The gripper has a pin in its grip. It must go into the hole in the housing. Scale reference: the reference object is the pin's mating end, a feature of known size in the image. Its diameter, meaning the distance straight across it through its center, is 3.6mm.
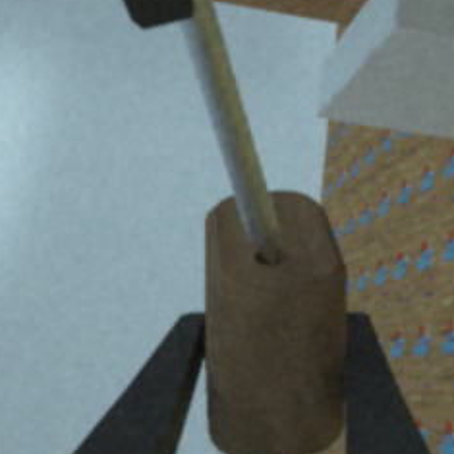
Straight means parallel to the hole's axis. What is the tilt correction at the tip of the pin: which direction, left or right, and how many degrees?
Left, 12°
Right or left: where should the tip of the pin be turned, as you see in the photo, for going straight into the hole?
left
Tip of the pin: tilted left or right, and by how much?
Right by 12°
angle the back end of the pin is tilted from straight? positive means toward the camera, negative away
+22°
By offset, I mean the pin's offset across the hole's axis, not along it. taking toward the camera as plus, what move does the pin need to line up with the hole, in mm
-1.9 mm
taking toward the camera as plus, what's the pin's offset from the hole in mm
+1.9 mm
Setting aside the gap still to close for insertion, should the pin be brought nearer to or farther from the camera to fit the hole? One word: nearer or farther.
farther
